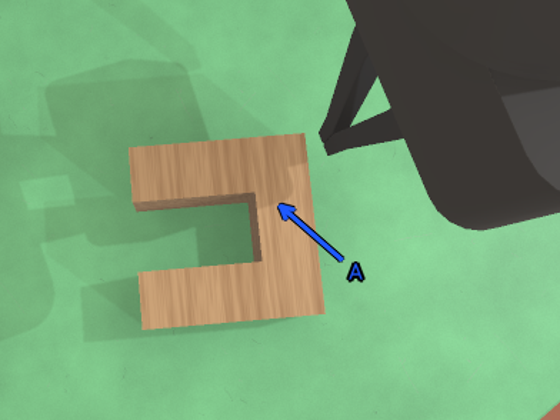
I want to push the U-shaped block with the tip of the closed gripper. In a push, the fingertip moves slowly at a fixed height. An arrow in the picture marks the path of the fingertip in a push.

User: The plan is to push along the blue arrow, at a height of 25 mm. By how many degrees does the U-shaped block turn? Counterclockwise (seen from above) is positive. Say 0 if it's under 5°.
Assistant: 17
